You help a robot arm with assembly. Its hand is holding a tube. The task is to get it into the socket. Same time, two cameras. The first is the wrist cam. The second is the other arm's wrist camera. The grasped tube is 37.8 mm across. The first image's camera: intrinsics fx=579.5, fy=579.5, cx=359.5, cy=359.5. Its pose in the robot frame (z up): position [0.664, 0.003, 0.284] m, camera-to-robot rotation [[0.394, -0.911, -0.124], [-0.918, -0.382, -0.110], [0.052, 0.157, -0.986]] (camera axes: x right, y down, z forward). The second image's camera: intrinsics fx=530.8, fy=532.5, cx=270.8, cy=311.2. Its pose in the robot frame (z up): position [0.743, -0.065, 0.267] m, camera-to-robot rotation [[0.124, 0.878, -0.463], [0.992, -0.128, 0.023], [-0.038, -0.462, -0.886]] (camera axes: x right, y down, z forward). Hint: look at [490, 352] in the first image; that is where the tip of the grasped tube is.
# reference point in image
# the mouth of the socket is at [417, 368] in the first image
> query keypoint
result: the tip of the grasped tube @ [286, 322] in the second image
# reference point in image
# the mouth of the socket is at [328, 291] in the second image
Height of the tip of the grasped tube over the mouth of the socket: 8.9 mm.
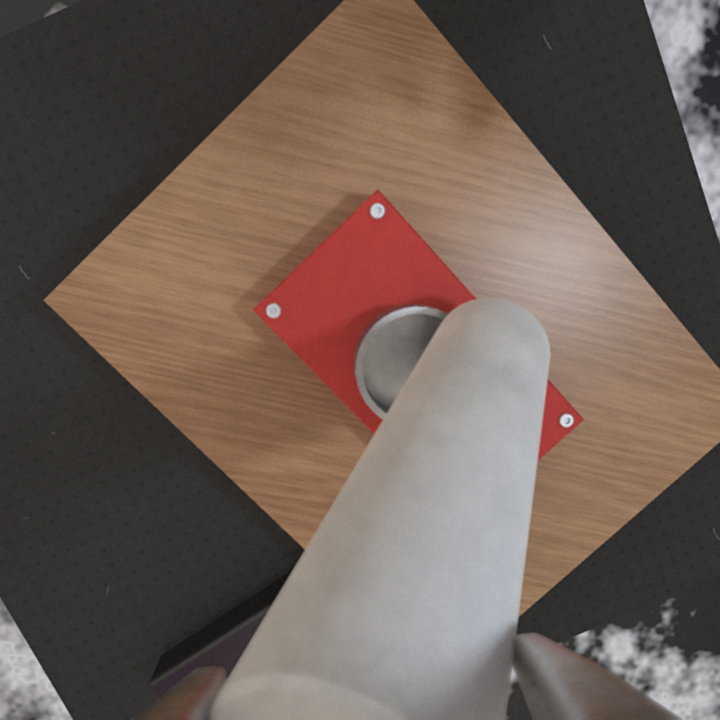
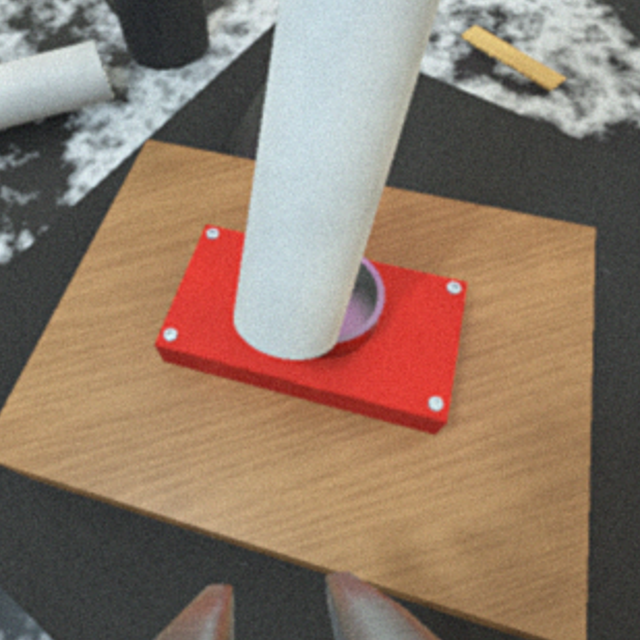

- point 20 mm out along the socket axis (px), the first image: [427, 379]
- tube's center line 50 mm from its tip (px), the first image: [463, 428]
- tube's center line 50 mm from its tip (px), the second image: [315, 193]
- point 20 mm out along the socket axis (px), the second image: [331, 263]
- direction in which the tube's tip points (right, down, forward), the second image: [-0.16, 0.79, 0.60]
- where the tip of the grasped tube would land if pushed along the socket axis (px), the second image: [286, 333]
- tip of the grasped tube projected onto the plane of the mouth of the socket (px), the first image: [483, 348]

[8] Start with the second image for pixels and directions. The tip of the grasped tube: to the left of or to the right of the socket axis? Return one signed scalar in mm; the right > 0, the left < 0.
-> -14.9

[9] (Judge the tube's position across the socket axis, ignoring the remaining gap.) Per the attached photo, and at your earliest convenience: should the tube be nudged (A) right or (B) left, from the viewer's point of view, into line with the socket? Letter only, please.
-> A

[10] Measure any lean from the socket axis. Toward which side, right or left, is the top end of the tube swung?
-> right

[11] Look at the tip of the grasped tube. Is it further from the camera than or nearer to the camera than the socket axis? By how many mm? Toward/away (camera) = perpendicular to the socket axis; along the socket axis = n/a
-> nearer, 18.6 mm

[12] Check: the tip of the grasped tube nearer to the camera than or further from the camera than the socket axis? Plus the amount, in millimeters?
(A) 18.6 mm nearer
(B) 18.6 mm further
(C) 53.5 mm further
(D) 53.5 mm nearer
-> A

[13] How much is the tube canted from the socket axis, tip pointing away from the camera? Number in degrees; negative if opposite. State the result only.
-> -26

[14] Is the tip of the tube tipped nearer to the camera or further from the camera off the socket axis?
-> nearer

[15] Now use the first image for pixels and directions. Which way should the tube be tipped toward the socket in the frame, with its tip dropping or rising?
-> dropping

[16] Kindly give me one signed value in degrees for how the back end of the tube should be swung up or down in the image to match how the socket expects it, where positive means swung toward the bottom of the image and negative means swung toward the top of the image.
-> -15°
